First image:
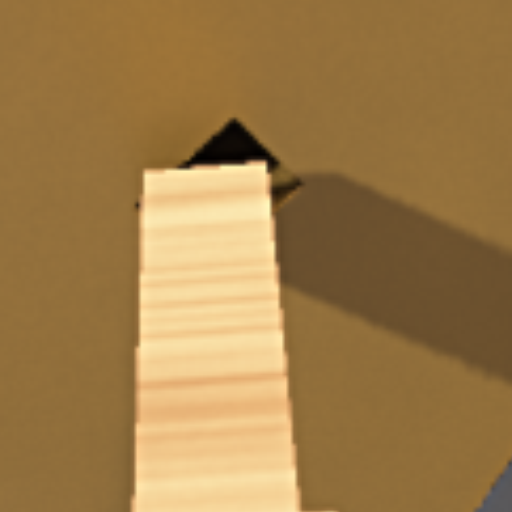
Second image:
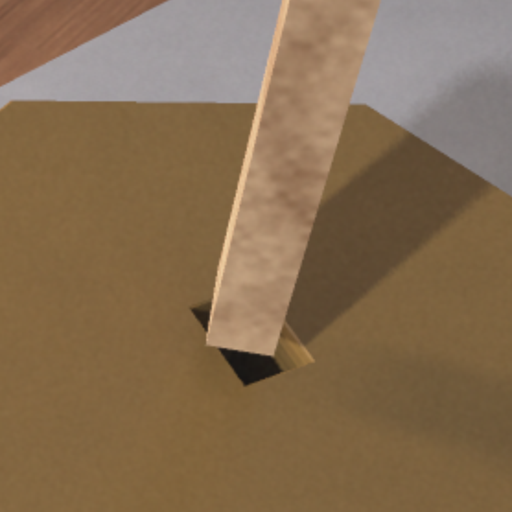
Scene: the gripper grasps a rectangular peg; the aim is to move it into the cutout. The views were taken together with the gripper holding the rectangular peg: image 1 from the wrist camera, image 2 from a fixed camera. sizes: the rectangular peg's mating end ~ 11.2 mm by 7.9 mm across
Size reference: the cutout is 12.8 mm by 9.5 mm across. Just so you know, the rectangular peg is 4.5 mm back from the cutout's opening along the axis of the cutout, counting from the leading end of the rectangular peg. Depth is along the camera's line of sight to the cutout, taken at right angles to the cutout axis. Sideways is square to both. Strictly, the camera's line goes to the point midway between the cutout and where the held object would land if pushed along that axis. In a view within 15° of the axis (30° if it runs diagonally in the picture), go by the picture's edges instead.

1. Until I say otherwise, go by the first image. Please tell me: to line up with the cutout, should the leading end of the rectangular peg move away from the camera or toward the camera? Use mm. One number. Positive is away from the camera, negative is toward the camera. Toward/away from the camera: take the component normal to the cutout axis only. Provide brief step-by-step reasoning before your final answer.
The first image: leading end at (208, 205), cutout at (218, 197)
The second image: leading end at (244, 314), cutout at (251, 333)
Let g be the gap along the axis, d the offset away from the first image's camera, and s the offset to the right in the first image
s ≈ -1.1 mm
In the first image it looks 0.6 mm out along the axis: 0.49 g + 0.87 d + 0.01 s = 0.6
In the second image it looks 1.9 mm out along the axis: 0.67 g + 0.2 d + 0.72 s = 1.9
Solving: g = 4.6 mm, d = -1.9 mm
Final answer: 1.9
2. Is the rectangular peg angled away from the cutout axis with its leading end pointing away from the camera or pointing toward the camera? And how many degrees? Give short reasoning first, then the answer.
If it were straight, the rectangular peg would be seen about 29° from end-on
It's seen about 25° from end-on
Its rear end leans 29 - 25 = 4° toward the camera, so its leading end points away from the camera
Final answer: Away, 4°
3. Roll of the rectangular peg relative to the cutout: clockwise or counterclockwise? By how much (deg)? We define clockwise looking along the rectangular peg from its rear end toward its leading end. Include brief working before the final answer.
Across its leading end, its midline runs from (152, 209) to (264, 201)
Matched to the cutout, that would run from (167, 240) to (250, 169)
So it's rolled about 38° clockwise
Final answer: Clockwise, 38°
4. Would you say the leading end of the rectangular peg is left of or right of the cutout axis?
Left
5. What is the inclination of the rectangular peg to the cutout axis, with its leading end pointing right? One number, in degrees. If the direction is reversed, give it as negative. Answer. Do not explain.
4
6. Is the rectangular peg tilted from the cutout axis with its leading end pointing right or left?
Right
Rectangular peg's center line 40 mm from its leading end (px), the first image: (216, 438)
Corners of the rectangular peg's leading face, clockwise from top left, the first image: (148, 173), (262, 165), (266, 236), (156, 245)
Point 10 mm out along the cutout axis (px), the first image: (229, 251)
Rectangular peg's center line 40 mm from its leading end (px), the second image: (309, 74)
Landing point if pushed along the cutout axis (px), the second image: (235, 338)
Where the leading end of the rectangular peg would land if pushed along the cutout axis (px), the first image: (203, 181)
